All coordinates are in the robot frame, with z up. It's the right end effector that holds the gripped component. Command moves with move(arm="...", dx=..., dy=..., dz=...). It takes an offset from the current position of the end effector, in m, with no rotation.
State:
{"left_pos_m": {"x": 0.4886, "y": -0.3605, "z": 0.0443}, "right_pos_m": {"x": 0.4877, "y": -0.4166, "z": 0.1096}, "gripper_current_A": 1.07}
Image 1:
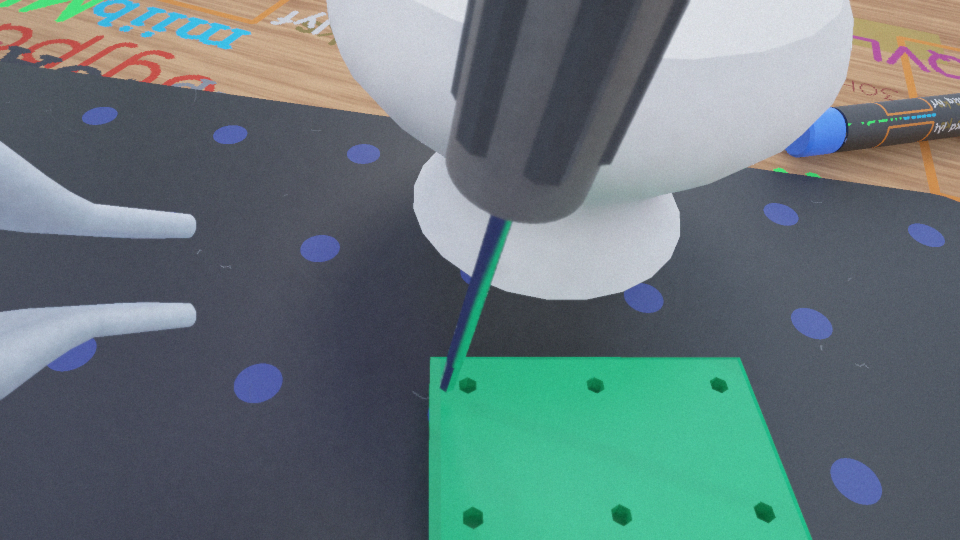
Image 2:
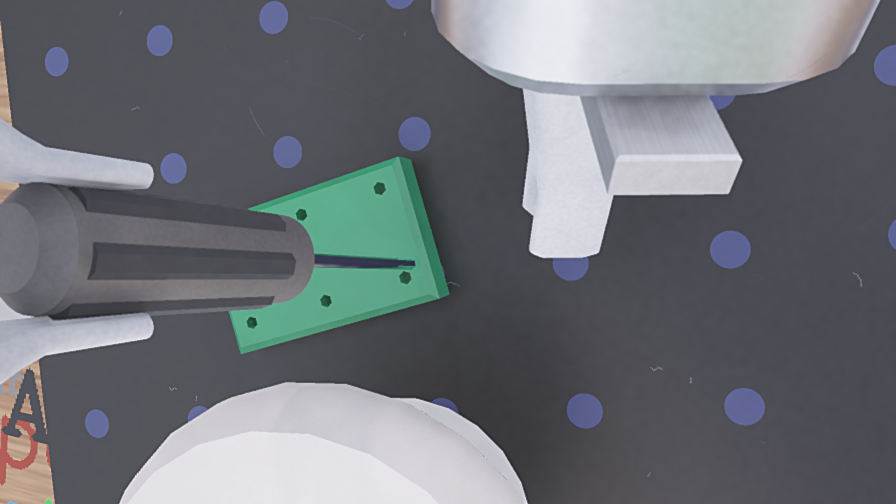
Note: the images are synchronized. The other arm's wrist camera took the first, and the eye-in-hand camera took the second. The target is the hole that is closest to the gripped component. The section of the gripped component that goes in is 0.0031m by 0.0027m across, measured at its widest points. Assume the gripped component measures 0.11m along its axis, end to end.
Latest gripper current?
1.07 A
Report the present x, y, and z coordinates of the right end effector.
{"x": 0.4877, "y": -0.4166, "z": 0.1096}
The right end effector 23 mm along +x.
move(arm="right", dx=0.0230, dy=0.0000, dz=0.0000)
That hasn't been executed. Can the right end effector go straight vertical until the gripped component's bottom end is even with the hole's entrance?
move(arm="right", dx=0.0000, dy=0.0000, dz=-0.0045)
